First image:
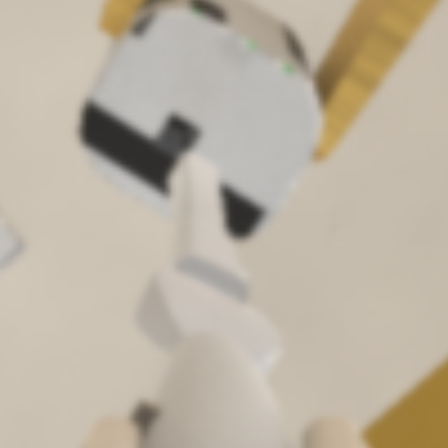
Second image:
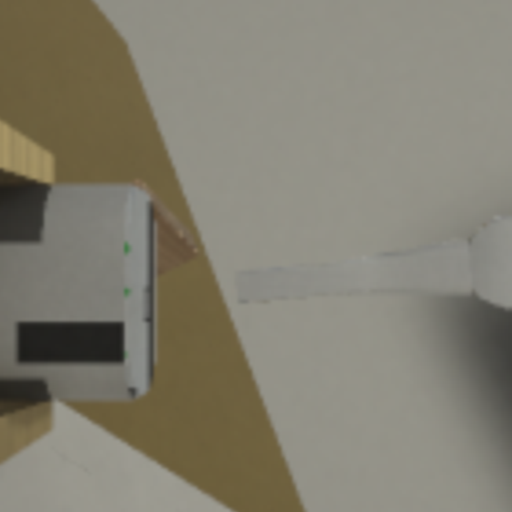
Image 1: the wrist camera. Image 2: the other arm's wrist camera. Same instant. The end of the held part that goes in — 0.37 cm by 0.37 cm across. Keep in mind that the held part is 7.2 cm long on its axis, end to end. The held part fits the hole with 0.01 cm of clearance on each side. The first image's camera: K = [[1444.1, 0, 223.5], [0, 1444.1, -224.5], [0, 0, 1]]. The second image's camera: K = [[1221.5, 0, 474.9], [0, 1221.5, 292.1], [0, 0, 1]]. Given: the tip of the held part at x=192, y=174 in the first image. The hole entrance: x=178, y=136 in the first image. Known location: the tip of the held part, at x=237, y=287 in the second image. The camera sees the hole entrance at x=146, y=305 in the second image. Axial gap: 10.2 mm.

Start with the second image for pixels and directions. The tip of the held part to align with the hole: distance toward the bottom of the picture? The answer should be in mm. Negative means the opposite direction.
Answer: 2.1
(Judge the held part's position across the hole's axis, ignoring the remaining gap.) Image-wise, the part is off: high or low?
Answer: High
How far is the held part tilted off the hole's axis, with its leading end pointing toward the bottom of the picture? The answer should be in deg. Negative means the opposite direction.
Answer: 5
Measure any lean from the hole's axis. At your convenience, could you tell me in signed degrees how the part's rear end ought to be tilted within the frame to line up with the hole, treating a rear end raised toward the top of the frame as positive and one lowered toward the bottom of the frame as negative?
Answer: -5°
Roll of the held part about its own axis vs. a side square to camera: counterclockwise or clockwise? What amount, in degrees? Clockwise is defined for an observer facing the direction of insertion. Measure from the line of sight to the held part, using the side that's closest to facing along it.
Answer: Unclear from this view: probably between 10° clockwise and 44° counterclockwise. A closer look or another angle would help.
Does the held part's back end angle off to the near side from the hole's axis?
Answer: No
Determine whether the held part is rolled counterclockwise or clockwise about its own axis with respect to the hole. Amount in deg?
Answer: Unclear from this view: probably between 9° clockwise and 21° counterclockwise. I'd look again from closer, or from another side.
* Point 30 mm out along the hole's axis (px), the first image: x=166, y=225
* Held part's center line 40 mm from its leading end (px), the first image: x=212, y=378
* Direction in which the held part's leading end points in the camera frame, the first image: [-0.06, -0.09, 0.99]
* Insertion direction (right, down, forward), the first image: [0.00, 0.00, 1.00]
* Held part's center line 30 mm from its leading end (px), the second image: x=491, y=263
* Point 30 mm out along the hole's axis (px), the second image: x=408, y=304
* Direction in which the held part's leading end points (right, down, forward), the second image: [-0.98, 0.09, -0.16]
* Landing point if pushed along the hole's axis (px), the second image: x=146, y=287
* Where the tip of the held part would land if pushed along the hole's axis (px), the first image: x=194, y=147
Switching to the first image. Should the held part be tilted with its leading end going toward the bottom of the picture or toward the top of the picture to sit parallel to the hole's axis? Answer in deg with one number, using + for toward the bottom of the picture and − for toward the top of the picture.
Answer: 5
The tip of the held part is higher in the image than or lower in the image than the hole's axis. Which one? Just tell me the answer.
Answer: Lower
